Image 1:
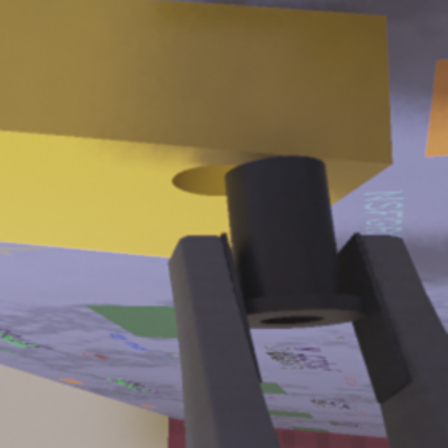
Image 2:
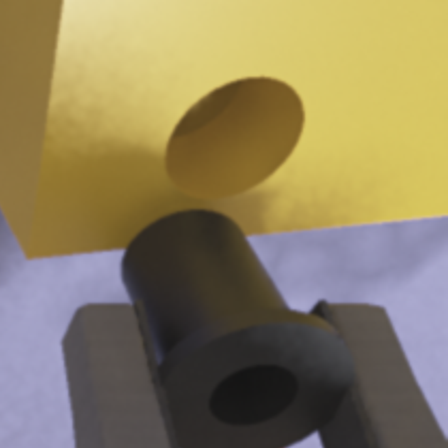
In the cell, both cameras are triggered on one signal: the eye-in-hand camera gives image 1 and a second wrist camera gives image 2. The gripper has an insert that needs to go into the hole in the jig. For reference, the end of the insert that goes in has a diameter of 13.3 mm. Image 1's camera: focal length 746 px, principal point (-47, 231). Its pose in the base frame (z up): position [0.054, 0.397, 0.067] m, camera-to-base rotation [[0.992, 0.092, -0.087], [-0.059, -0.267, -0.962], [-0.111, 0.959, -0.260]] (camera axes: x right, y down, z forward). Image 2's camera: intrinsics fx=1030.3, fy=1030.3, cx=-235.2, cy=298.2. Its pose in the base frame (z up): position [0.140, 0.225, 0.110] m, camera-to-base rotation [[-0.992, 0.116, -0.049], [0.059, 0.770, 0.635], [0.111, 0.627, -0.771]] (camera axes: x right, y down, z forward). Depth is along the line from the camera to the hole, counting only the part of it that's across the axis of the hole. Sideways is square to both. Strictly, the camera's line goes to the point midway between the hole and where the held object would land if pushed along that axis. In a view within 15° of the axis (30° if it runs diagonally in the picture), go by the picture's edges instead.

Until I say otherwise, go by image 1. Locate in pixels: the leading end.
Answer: (273, 172)
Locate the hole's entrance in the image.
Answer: (218, 181)
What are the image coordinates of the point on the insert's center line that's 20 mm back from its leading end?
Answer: (290, 312)
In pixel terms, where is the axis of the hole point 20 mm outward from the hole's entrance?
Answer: (216, 305)
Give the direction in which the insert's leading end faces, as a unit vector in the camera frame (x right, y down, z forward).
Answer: [0.00, -0.97, 0.26]
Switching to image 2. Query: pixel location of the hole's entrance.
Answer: (234, 140)
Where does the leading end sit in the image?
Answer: (182, 259)
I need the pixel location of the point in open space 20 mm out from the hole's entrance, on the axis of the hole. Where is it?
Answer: (339, 255)
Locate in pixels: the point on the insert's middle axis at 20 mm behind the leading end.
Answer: (249, 388)
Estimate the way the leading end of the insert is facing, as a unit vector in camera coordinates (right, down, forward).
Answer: [0.00, -0.63, 0.78]
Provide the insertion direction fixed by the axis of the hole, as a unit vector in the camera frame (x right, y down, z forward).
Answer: [-0.11, -0.63, 0.77]
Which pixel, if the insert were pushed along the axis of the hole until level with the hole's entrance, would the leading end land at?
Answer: (171, 244)
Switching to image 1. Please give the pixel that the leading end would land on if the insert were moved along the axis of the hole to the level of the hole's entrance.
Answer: (273, 154)
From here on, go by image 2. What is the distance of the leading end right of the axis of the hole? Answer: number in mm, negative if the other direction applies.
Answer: -11
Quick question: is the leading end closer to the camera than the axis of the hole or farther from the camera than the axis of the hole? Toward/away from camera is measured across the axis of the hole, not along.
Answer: Farther
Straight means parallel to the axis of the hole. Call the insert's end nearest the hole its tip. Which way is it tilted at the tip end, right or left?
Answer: right
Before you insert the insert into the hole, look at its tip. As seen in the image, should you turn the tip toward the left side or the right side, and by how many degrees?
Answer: The left side, 5 degrees
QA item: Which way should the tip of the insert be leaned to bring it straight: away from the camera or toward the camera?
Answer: The tip should be leaned 4° toward the camera.
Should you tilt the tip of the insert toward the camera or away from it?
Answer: toward
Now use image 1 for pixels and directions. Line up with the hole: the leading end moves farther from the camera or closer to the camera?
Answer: Farther
